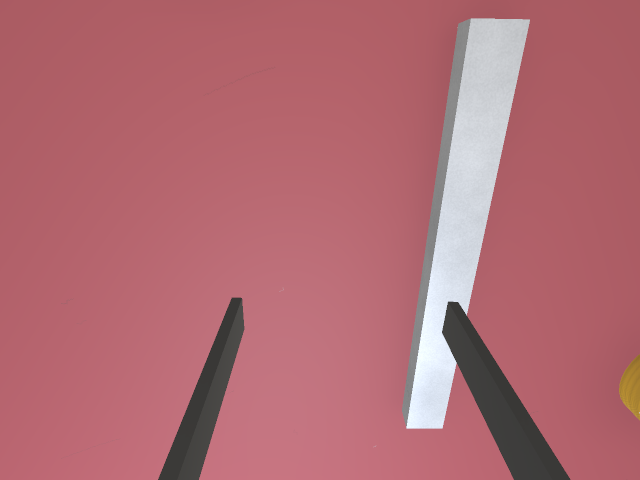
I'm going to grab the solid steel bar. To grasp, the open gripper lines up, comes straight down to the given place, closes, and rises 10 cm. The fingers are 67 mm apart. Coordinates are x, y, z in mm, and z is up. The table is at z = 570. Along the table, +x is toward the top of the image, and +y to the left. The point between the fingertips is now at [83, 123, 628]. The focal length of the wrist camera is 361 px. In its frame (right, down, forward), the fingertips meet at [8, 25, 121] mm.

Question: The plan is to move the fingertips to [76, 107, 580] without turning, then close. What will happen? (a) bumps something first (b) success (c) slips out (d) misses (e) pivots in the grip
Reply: a

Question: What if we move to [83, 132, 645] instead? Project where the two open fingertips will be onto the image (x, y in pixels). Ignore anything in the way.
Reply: [201, 349] and [432, 353]

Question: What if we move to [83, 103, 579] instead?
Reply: [307, 250] and [454, 253]
